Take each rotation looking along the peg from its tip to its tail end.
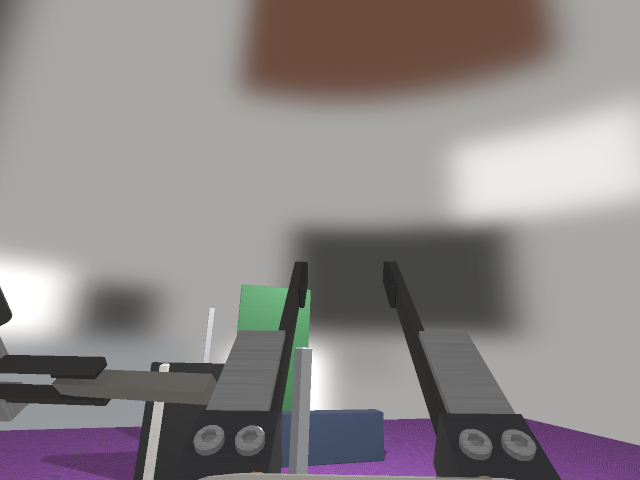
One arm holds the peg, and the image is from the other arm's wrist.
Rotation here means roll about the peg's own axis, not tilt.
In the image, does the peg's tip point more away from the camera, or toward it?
toward
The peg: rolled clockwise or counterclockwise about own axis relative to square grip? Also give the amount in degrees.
11 degrees counterclockwise
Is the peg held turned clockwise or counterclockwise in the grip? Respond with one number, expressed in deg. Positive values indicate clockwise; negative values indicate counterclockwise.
-11
